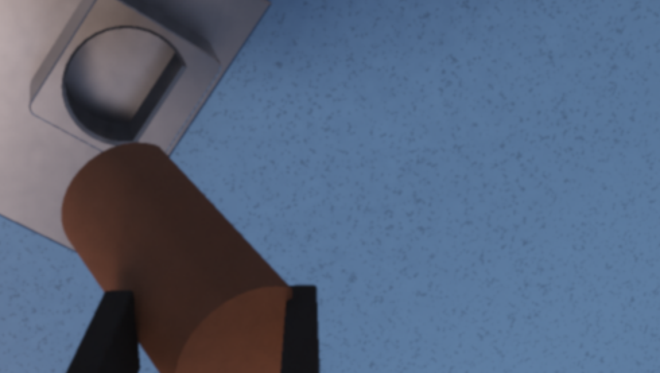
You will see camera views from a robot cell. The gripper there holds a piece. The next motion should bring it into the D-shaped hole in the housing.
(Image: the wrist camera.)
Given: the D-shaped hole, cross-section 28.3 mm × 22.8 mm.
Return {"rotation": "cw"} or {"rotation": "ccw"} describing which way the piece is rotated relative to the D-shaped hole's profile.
{"rotation": "ccw"}
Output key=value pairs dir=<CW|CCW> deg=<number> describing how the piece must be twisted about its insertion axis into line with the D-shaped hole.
dir=CW deg=37
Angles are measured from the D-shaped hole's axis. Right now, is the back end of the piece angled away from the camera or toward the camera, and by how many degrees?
Away from the camera, 10 degrees
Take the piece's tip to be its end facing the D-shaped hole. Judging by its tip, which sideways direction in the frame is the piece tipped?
Left
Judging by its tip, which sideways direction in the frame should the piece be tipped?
Right
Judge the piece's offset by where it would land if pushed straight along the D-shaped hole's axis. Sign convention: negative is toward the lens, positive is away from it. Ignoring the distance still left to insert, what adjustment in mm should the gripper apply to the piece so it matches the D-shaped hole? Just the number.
-3.6
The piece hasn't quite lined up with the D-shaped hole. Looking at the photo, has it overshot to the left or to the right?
It has overshot to the left.
